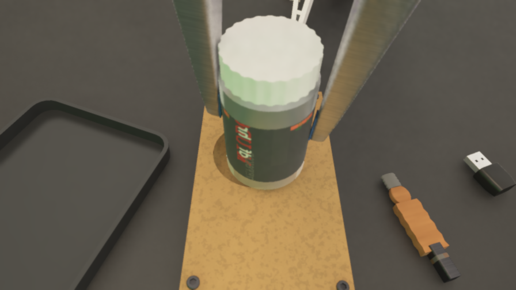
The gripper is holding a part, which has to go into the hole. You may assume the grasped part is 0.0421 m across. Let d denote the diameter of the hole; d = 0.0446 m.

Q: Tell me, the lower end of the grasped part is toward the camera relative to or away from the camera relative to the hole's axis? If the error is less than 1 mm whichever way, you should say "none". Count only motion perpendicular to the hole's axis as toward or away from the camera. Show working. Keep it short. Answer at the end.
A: Lower end at [265, 158], hole at [253, 153]
Gap along the axis ≈ 1.9 mm
Pushed straight in, it lands at [265, 160]
Its miss has a component of 4.5 px toward the camera
Scale that way ≈ 1.41 px/mm
Offset = 4.5 / 1.41 = 3.2 mm
Answer: toward

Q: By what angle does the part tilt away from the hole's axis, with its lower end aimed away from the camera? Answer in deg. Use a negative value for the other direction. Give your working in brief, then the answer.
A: Lower end at [265, 158]
50 mm back along its center line: [268, 93]
If it were straight, that would be at [278, 90]
The difference has a component of 3.9 px toward the camera
At about 1.52 px/mm, that's 3.9 / 1.52 = 2.6 mm
Its top leans asin(2.6 / 50) = 3° that way, so its lower end points away from the camera
Answer: 3

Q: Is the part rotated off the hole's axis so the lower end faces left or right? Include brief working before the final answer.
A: Lower end at [265, 158]
50 mm back along its center line: [268, 93]
If it were straight, that would be at [278, 90]
The difference has a component of 9.0 px left
At about 2.28 px/mm, that's 9.0 / 2.28 = 3.9 mm
Its top leans asin(3.9 / 50) = 4° that way, so its lower end points right
Answer: right
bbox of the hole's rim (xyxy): [213, 124, 292, 187]
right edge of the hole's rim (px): [292, 160]
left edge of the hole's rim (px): [214, 147]
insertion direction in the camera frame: [-0.10, 0.63, 0.77]
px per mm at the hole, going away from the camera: 1.4
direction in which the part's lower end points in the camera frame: [-0.01, 0.60, 0.80]
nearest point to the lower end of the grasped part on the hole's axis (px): [253, 151]
